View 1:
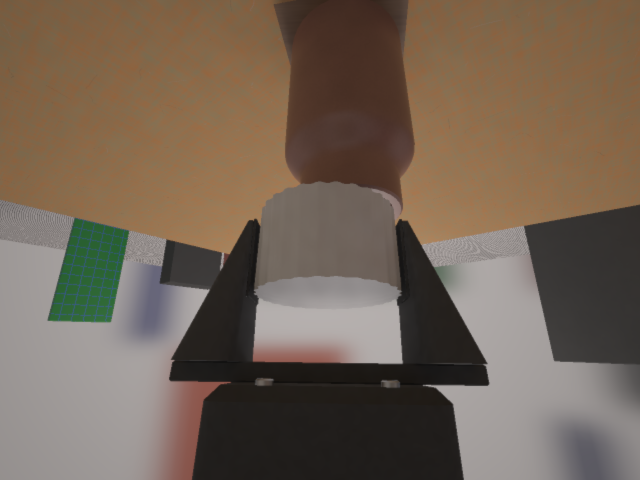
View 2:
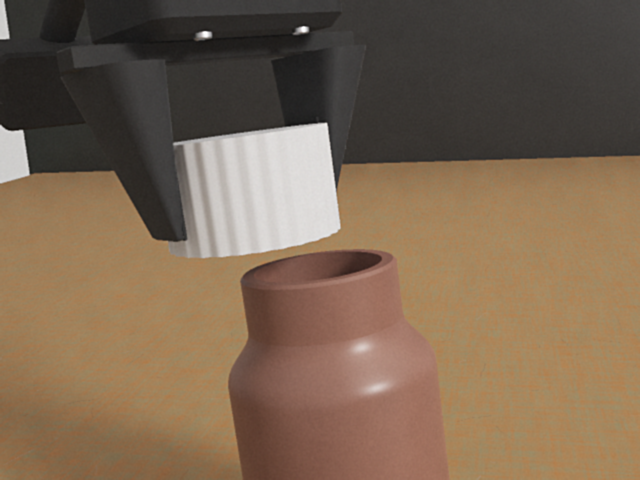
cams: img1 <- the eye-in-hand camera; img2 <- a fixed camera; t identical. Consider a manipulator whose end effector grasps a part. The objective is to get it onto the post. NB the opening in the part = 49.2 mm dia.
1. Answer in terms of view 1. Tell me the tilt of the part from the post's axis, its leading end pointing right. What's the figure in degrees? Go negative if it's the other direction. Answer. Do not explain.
0
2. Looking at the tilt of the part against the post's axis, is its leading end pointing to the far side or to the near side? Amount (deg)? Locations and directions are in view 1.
0°
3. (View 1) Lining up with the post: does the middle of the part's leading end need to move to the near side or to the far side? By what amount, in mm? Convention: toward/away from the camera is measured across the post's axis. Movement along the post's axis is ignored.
16.0 mm to the far side
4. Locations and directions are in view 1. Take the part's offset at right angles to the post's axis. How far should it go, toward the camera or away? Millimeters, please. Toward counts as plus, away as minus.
-16.0 mm
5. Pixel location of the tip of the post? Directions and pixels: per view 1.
(350, 214)
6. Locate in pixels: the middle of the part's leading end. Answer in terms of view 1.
(327, 218)
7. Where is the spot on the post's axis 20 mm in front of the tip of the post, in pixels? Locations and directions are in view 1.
(351, 254)
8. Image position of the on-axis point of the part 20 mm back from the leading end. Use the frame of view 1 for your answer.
(327, 265)
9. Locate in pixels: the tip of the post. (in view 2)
(317, 265)
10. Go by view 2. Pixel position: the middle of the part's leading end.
(255, 238)
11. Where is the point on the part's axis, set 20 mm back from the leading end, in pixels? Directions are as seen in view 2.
(245, 174)
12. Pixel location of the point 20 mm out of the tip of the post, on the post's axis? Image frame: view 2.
(309, 201)
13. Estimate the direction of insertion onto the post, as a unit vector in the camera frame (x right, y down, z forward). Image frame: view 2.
[0.13, 0.98, 0.17]
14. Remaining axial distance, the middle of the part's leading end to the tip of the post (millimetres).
10.2 mm
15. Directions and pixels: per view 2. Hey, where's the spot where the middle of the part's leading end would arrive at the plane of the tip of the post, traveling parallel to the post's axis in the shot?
(260, 270)
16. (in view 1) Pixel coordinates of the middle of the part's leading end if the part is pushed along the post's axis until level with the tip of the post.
(327, 196)
